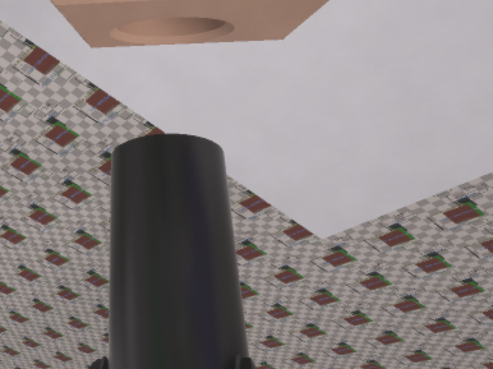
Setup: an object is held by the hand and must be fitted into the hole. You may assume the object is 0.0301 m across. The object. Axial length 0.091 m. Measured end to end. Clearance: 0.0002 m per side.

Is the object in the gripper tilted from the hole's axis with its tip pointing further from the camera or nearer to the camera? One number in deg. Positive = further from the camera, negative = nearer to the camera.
24.8
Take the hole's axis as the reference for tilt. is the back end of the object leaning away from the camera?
no
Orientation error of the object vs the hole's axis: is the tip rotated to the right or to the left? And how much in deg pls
Left, 1.0°
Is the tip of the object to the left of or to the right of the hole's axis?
Left
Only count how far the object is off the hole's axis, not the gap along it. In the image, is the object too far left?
Yes
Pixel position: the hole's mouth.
(171, 32)
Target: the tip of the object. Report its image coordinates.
(166, 157)
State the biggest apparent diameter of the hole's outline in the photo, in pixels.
111 px
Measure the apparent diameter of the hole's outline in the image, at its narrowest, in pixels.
23 px
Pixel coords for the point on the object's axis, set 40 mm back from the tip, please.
(176, 326)
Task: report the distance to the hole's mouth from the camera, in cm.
13.8 cm
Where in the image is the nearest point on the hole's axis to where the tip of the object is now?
(176, 157)
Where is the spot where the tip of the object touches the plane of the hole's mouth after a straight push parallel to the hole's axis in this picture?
(162, 32)
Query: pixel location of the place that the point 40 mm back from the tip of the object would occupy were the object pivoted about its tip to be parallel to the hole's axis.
(173, 316)
